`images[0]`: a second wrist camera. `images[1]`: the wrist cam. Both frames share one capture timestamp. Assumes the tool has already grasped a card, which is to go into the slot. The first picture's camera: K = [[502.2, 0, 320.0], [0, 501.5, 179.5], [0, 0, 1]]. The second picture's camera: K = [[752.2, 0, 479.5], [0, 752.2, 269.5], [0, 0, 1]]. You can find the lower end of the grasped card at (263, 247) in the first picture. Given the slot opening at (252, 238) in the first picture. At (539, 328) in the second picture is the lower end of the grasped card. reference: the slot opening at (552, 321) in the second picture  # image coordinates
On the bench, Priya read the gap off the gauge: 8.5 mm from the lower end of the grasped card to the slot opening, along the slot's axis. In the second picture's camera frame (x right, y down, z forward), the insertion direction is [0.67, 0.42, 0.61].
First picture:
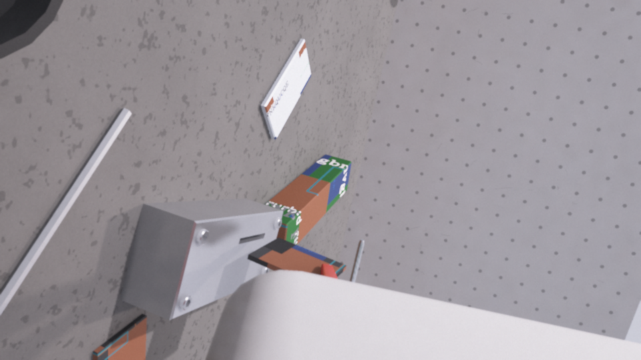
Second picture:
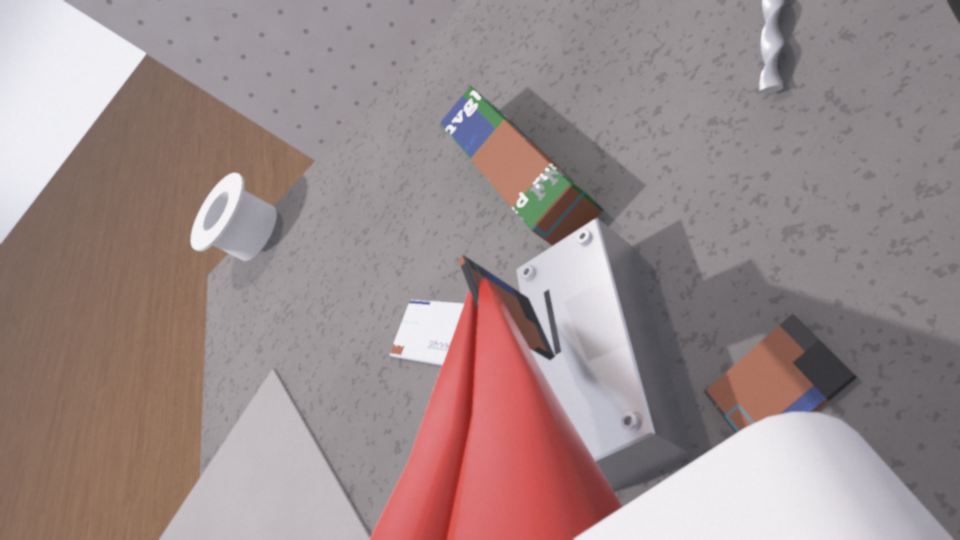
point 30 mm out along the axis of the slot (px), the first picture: (318, 260)
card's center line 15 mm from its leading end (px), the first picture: (295, 261)
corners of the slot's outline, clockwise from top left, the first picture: (240, 238), (265, 232), (263, 238), (238, 244)
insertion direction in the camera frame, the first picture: [-0.92, -0.27, 0.30]
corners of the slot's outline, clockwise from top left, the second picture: (543, 292), (549, 288), (561, 352), (555, 355)
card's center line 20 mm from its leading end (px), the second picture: (498, 303)
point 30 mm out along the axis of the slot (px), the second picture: (488, 281)
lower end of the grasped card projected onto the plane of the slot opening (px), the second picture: (556, 338)
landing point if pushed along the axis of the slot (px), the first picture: (244, 241)
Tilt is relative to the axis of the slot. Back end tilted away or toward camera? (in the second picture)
toward
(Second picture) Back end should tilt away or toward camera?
away
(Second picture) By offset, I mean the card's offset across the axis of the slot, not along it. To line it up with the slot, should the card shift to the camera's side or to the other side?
the other side
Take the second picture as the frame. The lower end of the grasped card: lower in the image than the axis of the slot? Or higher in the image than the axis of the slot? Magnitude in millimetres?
4 mm lower
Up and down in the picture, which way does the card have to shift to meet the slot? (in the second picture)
Up
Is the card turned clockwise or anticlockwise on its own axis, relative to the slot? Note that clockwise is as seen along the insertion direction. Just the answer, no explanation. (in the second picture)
anticlockwise
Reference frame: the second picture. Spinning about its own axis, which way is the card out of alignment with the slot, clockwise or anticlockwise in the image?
It's out anticlockwise.
